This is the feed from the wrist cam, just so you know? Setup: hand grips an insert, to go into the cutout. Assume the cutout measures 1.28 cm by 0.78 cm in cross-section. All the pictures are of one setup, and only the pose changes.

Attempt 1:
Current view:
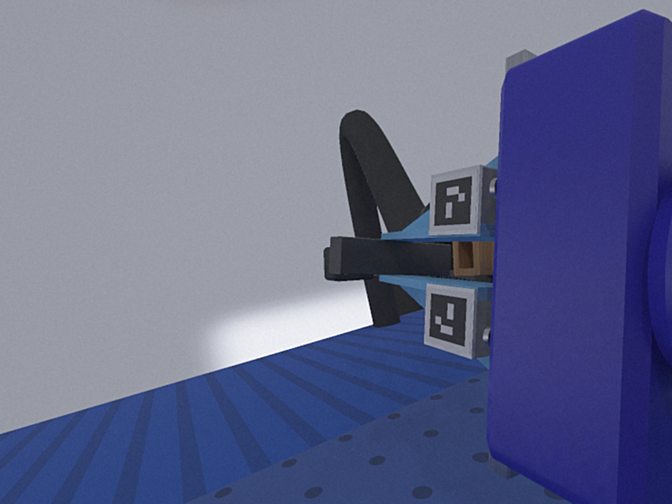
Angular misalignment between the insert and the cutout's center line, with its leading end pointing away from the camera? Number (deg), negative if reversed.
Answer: 0
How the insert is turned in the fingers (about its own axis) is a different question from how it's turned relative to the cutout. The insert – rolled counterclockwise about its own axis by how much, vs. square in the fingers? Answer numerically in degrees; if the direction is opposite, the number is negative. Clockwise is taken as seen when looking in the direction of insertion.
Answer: 0
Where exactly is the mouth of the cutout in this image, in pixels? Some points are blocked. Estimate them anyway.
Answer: (465, 254)

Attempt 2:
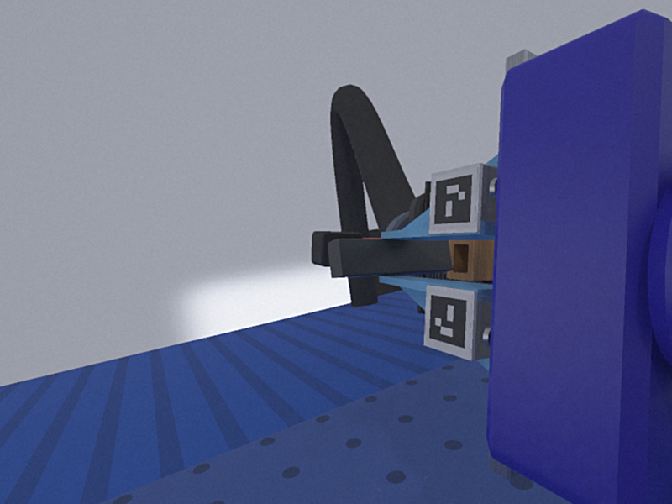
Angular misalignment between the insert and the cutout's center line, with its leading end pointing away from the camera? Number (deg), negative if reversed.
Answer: -4
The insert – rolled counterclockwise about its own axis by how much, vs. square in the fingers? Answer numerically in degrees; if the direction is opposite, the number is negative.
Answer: 12
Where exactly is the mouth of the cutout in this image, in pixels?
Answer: (460, 258)
